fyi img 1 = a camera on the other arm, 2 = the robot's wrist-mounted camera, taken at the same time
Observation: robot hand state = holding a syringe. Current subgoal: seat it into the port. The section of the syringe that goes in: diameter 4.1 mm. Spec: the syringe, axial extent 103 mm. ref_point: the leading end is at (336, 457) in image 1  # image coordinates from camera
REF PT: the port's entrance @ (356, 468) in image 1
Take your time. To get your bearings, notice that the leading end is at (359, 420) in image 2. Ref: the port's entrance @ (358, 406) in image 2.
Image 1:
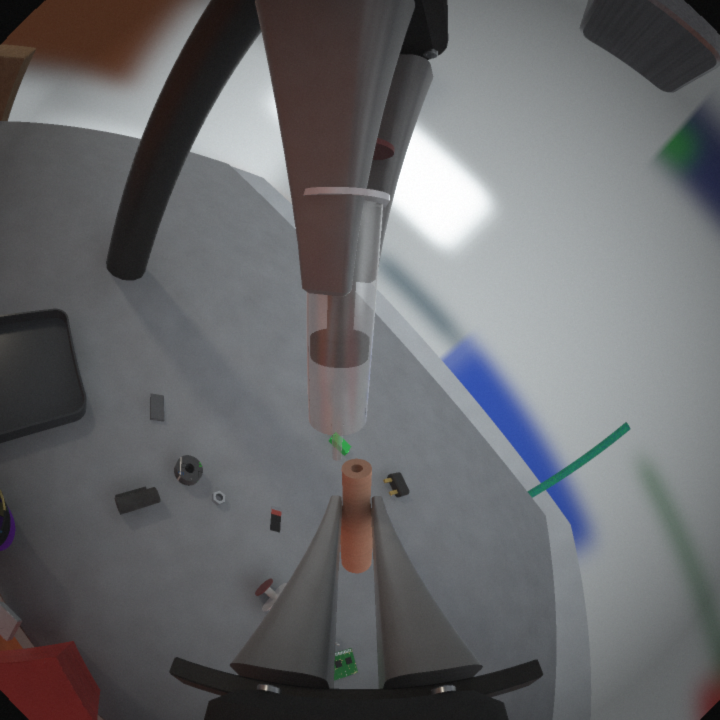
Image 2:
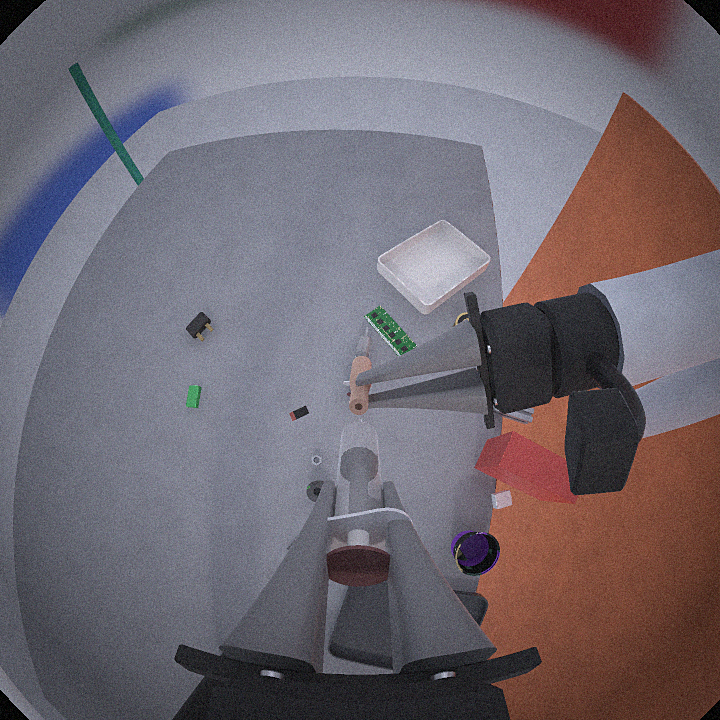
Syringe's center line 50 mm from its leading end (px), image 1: (340, 330)
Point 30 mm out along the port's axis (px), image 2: (356, 434)
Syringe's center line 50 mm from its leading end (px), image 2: (358, 472)
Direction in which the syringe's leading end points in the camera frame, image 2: [-0.01, -0.32, 0.95]
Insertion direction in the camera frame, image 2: [0.02, -0.37, 0.93]
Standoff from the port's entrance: 0.004 m
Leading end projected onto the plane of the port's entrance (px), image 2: (359, 417)
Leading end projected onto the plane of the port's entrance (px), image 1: (337, 465)
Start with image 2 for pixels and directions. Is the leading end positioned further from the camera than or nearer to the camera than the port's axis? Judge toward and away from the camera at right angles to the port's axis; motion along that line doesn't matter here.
Further
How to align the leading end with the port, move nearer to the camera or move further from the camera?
Nearer
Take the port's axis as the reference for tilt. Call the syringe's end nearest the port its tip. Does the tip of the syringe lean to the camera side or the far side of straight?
It leans to the far side, by 3°.
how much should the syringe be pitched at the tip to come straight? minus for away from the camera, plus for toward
+3°
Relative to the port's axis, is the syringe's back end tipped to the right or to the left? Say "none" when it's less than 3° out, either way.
none
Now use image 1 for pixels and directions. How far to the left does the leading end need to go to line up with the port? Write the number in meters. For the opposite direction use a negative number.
-0.007
